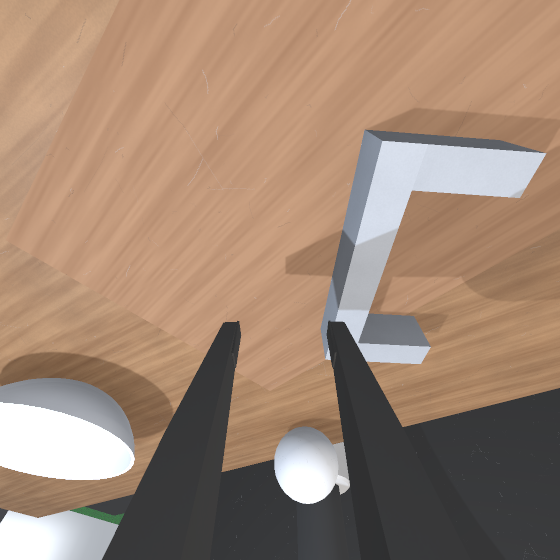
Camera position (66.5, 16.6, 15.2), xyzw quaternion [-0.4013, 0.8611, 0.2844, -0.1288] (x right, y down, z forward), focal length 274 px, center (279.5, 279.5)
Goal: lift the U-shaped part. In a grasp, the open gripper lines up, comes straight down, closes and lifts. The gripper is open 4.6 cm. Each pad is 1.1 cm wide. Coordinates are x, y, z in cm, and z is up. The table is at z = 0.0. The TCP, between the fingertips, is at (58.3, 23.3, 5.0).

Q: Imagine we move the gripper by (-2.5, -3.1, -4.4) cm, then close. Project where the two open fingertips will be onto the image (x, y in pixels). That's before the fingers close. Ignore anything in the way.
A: (309, 278) and (380, 277)

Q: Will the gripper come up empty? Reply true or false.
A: false

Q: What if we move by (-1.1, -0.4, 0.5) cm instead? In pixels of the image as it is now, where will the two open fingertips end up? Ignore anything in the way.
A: (260, 341) and (347, 341)
